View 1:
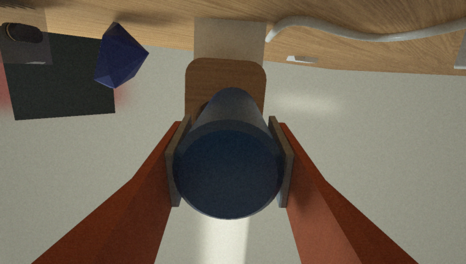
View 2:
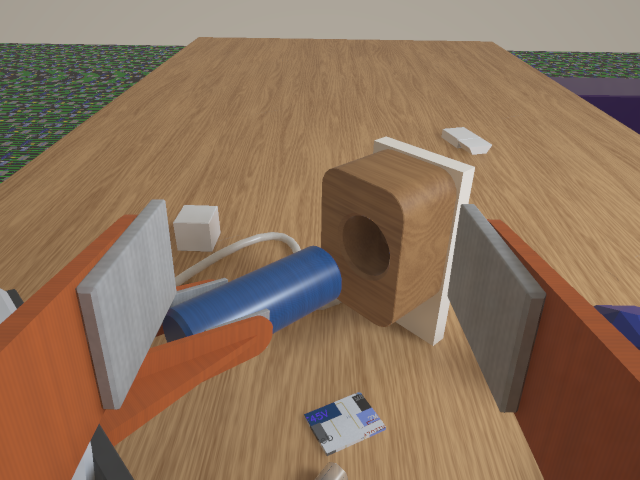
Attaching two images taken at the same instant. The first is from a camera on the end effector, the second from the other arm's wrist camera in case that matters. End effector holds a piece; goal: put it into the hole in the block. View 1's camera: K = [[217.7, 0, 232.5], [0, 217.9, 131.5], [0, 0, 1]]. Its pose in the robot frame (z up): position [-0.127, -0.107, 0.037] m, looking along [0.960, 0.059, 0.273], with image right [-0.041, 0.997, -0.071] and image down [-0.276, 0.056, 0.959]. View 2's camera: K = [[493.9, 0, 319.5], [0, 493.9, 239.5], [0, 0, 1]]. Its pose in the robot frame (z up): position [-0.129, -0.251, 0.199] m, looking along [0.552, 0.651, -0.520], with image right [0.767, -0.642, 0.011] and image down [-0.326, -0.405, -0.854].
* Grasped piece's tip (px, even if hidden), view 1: (232, 111)
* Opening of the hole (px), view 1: (217, 122)
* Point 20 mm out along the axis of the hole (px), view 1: (215, 130)
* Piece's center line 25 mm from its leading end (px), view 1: (231, 122)
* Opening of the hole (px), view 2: (362, 247)
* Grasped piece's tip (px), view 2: (323, 272)
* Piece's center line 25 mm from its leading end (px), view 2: (283, 291)
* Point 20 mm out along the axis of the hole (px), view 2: (332, 262)
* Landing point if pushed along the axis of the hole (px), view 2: (348, 259)
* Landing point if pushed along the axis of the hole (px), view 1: (232, 106)
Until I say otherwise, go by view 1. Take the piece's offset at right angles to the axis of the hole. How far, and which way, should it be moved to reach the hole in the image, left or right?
9.9 mm left
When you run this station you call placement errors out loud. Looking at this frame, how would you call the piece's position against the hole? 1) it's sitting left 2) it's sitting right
2
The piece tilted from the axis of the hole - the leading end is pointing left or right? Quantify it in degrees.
Right, 1 degree
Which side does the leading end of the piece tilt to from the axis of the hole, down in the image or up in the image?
Up
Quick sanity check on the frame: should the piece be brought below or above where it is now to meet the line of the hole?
Below
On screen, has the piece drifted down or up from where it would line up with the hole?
Up
